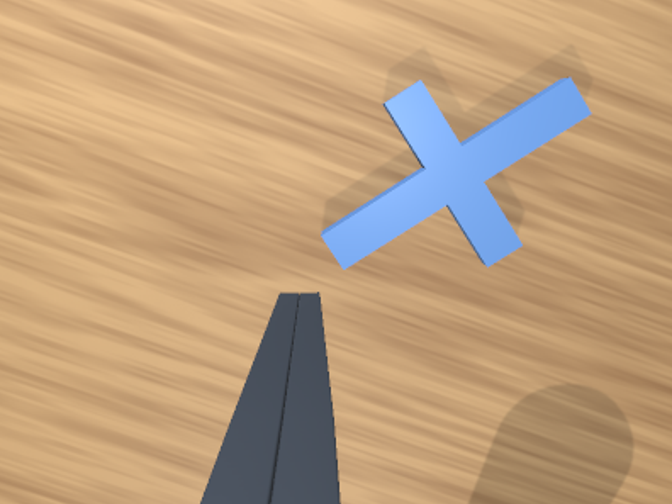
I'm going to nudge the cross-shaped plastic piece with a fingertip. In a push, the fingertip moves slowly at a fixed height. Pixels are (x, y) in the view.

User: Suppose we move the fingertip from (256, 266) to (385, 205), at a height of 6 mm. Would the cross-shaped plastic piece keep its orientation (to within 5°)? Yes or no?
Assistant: Yes

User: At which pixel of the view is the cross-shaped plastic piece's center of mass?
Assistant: (452, 174)

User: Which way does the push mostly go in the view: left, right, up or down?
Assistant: right
